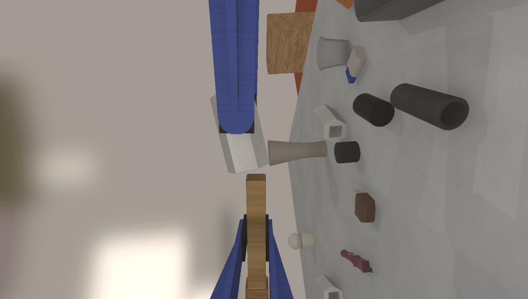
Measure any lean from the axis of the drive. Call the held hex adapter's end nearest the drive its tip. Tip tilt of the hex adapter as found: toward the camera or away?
As found, the tip is tilted 9° toward the camera.

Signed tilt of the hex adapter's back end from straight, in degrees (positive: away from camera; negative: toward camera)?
+9°

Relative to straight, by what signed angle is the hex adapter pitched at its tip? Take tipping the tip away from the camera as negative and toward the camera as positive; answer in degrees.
+9°

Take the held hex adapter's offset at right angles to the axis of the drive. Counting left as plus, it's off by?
4.7 mm

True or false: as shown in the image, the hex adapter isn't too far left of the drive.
False

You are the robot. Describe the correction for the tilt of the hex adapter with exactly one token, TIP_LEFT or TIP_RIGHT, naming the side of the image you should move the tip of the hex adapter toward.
TIP_LEFT
